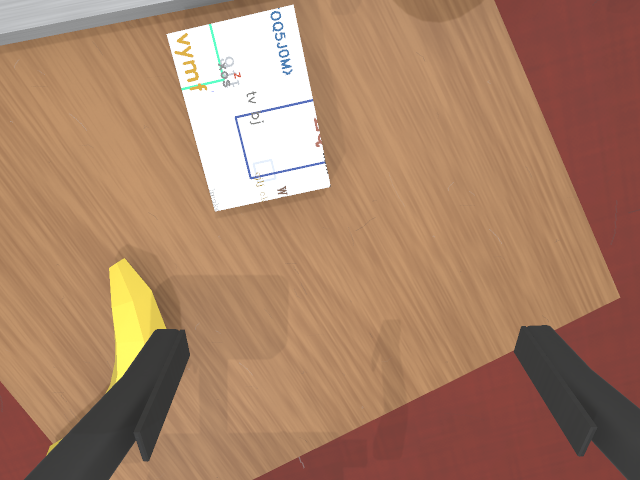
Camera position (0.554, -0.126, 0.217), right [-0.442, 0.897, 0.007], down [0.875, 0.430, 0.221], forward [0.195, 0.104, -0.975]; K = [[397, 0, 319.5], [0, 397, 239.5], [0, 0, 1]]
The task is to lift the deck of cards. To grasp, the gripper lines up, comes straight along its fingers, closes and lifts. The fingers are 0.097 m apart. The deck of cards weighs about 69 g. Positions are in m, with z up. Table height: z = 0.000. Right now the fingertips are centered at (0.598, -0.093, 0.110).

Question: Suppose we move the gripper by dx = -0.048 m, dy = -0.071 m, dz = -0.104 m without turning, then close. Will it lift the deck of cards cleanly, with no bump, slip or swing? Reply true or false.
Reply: true
